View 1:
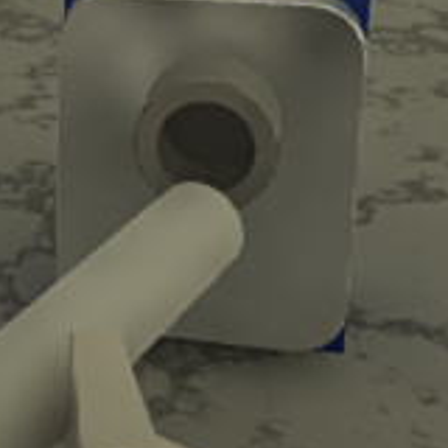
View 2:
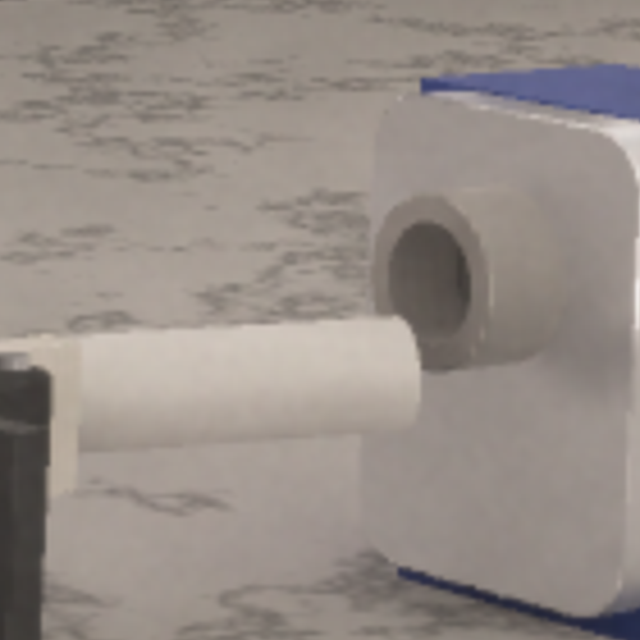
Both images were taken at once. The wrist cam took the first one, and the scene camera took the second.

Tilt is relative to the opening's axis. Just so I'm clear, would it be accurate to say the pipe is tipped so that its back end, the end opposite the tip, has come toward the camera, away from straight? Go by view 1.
No
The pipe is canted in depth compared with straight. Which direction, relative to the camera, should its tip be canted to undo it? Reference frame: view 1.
Away from the camera
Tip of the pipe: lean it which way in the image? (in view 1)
Left
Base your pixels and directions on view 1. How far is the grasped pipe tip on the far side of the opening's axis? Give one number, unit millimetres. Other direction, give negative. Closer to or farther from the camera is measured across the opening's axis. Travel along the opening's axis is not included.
11
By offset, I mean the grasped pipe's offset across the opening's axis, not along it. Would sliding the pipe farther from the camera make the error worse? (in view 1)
Yes
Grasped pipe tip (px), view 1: (199, 225)
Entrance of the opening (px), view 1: (205, 148)
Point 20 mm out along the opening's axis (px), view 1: (195, 200)
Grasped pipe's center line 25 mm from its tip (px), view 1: (122, 297)
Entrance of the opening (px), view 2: (429, 282)
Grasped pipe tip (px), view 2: (399, 373)
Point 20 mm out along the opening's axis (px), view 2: (308, 295)
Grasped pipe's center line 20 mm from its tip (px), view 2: (249, 383)
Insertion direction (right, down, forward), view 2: [0.75, -0.09, 0.66]
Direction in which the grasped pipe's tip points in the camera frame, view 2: [0.93, -0.06, 0.35]
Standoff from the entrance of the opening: 4 mm
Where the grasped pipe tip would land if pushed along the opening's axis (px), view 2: (424, 370)
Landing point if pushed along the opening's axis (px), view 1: (201, 214)
